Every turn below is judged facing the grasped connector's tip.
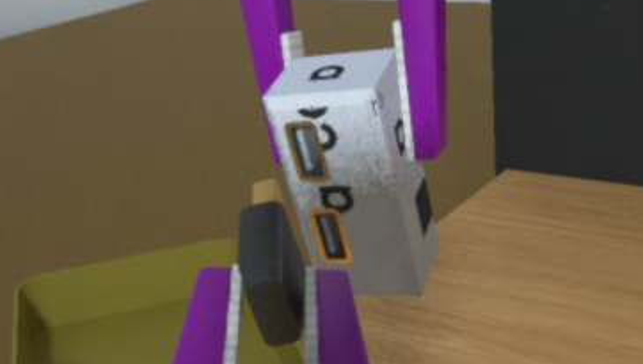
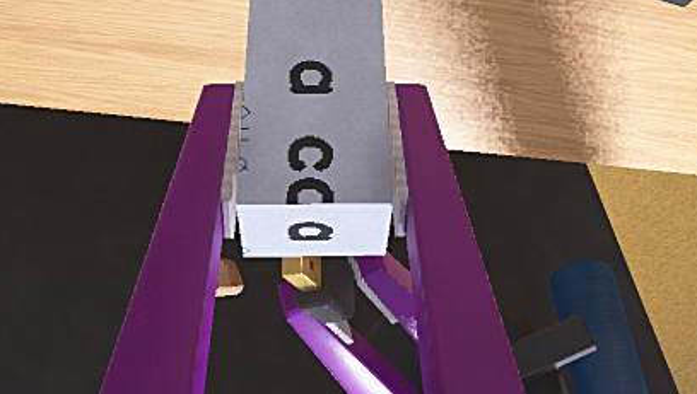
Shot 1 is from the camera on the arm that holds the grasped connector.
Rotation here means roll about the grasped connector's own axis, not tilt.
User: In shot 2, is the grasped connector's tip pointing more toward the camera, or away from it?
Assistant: Toward
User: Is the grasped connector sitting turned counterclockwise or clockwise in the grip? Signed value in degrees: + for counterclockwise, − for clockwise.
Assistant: -17
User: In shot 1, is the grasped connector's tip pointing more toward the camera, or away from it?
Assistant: Away
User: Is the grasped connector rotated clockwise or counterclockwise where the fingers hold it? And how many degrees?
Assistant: Clockwise, 17°
